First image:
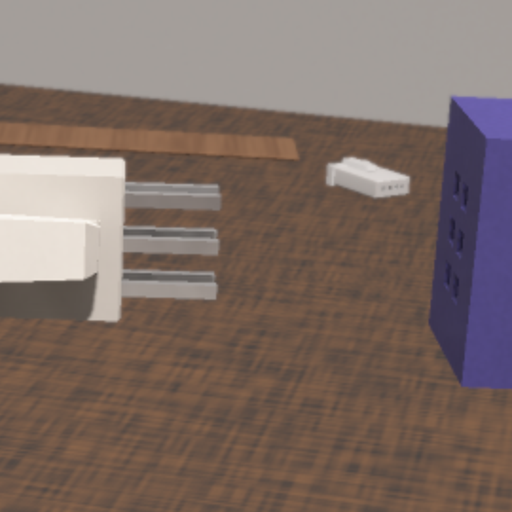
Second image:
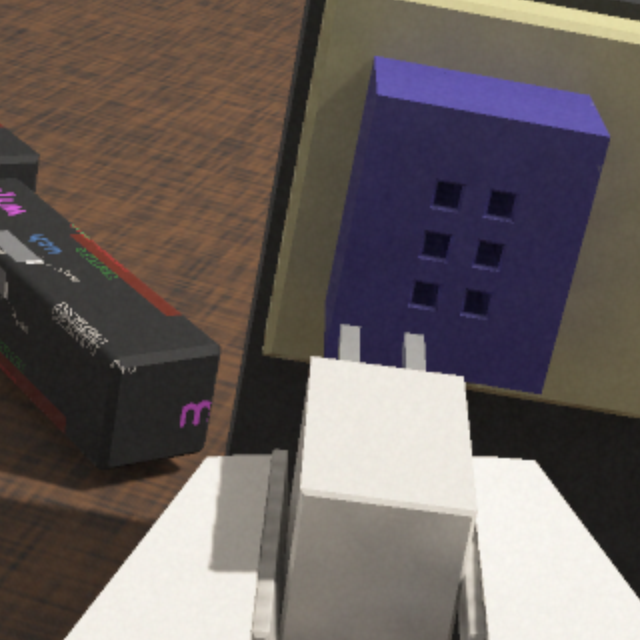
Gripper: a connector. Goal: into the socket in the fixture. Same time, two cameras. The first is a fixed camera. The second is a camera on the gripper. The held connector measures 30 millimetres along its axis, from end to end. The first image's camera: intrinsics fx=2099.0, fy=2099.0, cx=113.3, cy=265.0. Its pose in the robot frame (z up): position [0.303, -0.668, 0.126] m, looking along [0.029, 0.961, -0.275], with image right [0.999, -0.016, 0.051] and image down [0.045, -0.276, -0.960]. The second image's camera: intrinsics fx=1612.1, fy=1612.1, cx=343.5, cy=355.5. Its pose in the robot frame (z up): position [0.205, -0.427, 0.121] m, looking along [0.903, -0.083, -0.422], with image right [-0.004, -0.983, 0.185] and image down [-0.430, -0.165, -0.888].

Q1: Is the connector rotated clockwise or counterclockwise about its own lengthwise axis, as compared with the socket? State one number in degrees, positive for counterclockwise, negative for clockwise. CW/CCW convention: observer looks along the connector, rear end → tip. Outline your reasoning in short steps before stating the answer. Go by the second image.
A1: Across its tip, its midline runs from (331, 389) to (412, 399)
Matched to the socket, that would run from (331, 387) to (412, 401)
So it's rolled about 3° counterclockwise
=> 3
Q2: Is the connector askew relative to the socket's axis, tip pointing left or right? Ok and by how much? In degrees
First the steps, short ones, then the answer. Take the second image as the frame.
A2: Tip at (372, 394)
20 mm back along its center line: (370, 528)
If it were straight, that would be at (377, 524)
The difference has a component of 7.3 px left
At about 14.38 px/mm, that's 7.3 / 14.38 = 0.5 mm
Its rear end leans asin(0.5 / 20) = 1° that way, so its tip points right
=> 1° right
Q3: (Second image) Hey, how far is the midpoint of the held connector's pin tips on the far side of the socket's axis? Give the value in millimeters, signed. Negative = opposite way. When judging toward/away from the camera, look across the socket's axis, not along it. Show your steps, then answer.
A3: The second image: tip at (372, 394), socket at (462, 251)
The first image: tip at (217, 241), socket at (455, 237)
Let g be the gap along the axis, d the offset away from the second image's camera, and s the offset to the right in the second image
s ≈ -9.3 mm
In the second image it looks 9.9 mm out along the axis: 0.38 g + 0.92 d + 0.07 s = 9.9
In the first image it looks 26.4 mm out along the axis: 0.98 g - 0.01 d - 0.19 s = 26.4
Solving: g = 25.1 mm, d = 1.1 mm
=> 1.1
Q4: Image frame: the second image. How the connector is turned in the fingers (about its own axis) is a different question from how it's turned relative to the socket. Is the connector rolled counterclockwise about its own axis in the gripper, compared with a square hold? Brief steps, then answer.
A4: Across its tip, its midline runs from (331, 389) to (412, 399)
Square in the fingers, that would run from (331, 394) to (412, 395)
So it's rolled about 8° clockwise
=> no
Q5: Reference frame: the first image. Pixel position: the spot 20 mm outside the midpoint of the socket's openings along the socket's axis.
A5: (271, 228)
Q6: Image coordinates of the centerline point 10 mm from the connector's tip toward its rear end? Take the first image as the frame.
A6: (128, 239)
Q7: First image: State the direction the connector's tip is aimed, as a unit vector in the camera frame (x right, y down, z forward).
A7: [1.00, 0.03, 0.00]
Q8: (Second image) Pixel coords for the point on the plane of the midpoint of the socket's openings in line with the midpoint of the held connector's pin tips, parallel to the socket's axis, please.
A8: (366, 274)
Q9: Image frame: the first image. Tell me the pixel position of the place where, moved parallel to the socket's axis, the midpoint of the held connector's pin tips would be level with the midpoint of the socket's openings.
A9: (439, 251)
